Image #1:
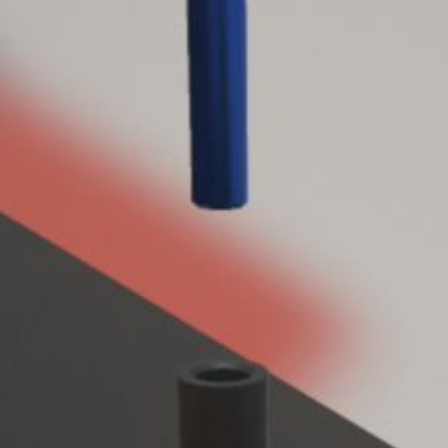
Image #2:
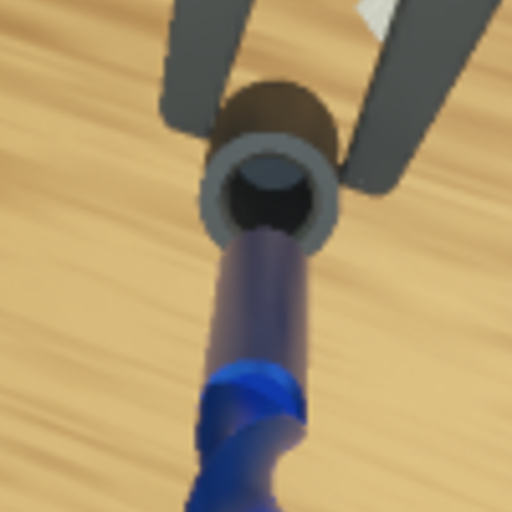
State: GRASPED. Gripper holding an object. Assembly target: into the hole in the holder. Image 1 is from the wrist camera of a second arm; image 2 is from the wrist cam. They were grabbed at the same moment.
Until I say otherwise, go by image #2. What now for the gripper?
It's lined up and straight, so guide it straight in.
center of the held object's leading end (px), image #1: (220, 206)
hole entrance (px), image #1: (222, 371)
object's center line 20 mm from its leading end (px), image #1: (217, 83)
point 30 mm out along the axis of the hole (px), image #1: (219, 203)
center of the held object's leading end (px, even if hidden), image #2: (264, 270)
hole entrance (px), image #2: (269, 201)
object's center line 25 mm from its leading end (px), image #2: (258, 341)
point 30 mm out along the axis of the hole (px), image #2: (263, 272)
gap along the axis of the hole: 29.4 mm
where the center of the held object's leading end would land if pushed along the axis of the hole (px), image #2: (269, 201)
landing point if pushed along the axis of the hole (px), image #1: (222, 371)
